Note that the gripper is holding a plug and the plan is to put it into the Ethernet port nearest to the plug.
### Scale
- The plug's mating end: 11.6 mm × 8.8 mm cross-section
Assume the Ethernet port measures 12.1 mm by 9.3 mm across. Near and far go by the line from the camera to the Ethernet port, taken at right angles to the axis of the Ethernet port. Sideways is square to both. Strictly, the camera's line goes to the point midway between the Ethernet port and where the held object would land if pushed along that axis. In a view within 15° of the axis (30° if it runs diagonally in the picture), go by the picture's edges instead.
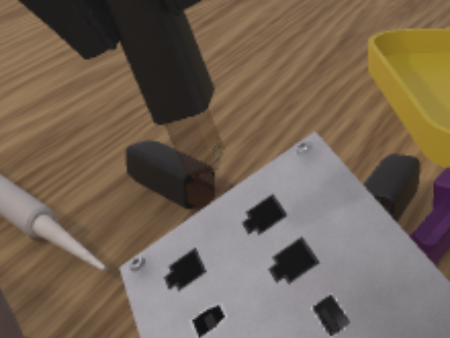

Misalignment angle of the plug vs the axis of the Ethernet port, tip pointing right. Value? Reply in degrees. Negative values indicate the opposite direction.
-12
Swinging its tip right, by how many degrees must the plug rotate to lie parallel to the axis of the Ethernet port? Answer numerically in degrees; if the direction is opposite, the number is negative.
12
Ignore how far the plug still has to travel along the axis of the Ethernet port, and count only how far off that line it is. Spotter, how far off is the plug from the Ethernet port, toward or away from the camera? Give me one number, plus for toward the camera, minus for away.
+7 mm
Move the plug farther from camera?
Yes
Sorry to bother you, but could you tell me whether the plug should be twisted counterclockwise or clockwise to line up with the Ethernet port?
Counterclockwise
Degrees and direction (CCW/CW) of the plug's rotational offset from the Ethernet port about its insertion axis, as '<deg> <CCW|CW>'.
22 CW
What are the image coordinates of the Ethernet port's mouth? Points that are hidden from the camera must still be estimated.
(266, 214)
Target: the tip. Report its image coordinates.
(208, 162)
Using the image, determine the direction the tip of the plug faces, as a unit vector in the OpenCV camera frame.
[0.28, 0.82, 0.49]
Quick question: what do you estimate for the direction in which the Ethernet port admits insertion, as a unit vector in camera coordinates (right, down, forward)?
[0.45, 0.72, 0.54]
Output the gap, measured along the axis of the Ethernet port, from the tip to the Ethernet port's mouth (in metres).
0.024
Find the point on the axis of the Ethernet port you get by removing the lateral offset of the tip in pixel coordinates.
(216, 142)
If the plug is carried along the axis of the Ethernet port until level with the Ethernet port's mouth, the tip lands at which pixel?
(260, 234)
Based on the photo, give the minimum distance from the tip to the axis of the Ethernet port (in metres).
0.008
